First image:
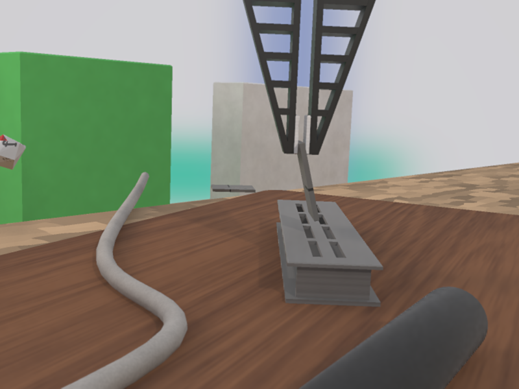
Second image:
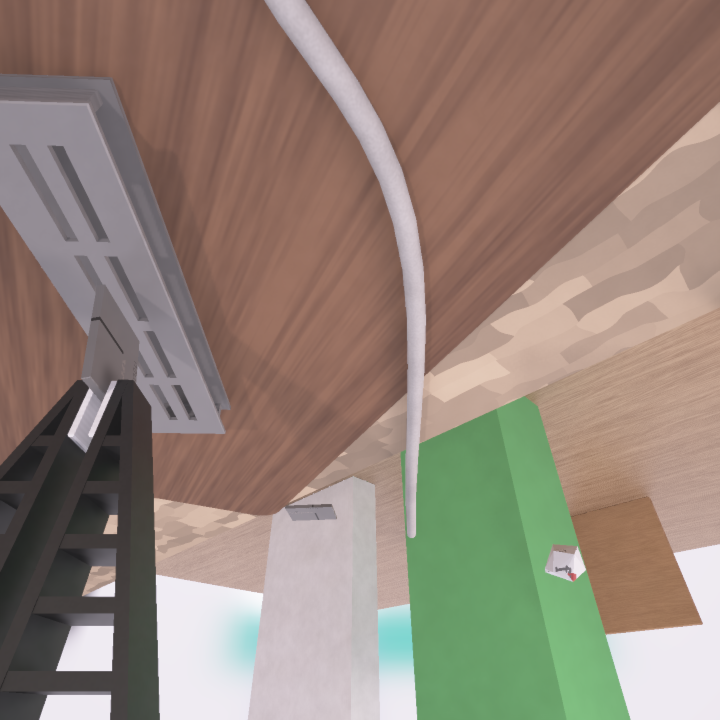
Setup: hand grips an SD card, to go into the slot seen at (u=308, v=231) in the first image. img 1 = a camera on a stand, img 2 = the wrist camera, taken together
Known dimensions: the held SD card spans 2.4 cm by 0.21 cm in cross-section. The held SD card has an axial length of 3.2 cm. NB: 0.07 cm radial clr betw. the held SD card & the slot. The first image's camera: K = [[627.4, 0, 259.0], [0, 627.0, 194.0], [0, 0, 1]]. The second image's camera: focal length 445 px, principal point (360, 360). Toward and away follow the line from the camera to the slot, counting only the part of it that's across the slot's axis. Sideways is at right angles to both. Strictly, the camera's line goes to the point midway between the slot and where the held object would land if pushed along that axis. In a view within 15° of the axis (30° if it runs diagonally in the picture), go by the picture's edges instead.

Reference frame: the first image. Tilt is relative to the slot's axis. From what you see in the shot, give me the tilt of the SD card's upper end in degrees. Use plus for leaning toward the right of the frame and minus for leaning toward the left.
-14°
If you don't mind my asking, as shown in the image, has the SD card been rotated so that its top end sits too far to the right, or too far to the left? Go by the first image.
Its top end sits 14° too far to the left.
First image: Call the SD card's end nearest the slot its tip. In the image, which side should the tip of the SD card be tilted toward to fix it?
Left
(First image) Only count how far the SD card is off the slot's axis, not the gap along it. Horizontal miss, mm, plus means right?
1.7 mm
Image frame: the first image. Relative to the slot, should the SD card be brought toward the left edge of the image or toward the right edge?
It should be brought toward the left edge.
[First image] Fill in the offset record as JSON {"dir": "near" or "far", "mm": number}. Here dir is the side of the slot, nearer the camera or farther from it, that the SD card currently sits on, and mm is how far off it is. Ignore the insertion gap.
{"dir": "far", "mm": 4.2}
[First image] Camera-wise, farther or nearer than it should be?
Farther
